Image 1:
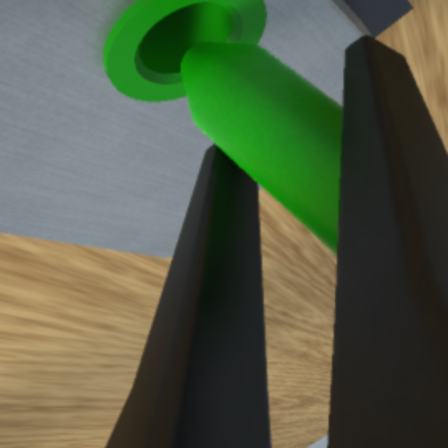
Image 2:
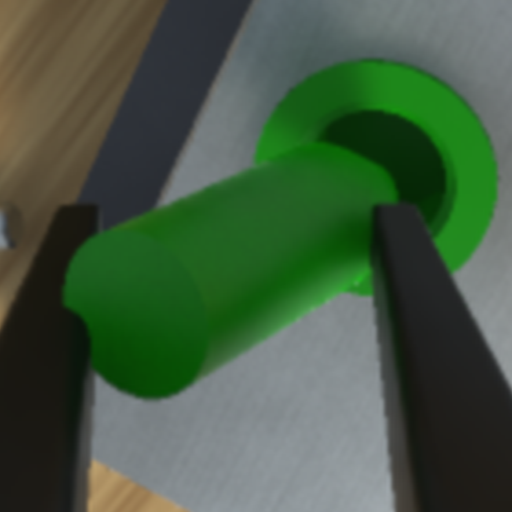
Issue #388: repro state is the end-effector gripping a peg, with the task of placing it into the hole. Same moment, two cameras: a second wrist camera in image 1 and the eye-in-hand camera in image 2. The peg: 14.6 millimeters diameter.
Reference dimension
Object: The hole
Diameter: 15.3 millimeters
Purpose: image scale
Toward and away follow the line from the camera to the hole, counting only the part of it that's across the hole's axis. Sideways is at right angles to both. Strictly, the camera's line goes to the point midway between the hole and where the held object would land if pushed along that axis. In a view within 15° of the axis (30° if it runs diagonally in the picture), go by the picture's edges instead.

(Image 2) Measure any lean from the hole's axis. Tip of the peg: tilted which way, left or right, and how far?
18° to the right
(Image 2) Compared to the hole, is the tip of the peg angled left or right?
Right.
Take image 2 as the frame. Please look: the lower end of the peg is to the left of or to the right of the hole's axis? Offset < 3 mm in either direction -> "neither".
neither
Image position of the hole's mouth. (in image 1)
[190, 44]
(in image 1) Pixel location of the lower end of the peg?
[199, 61]
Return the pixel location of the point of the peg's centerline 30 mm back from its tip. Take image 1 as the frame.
[333, 172]
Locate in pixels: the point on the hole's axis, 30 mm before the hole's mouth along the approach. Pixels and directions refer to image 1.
[282, 207]
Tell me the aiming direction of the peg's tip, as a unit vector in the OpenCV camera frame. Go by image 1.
[-0.63, -0.50, 0.59]
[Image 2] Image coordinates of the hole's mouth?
[372, 182]
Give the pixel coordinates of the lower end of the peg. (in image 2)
[367, 192]
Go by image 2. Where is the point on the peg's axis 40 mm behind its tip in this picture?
[138, 313]
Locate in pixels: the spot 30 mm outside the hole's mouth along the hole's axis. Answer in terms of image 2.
[319, 286]
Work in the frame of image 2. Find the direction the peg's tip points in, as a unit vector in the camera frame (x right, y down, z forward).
[0.51, -0.22, 0.83]
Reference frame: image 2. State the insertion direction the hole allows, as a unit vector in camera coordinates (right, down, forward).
[0.21, -0.28, 0.94]
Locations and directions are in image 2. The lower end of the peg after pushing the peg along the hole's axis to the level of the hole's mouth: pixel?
[373, 182]
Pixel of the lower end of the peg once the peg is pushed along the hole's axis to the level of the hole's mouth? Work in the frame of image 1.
[190, 45]
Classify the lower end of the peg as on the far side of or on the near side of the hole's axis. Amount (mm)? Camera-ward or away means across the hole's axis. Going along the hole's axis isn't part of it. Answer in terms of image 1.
0 mm
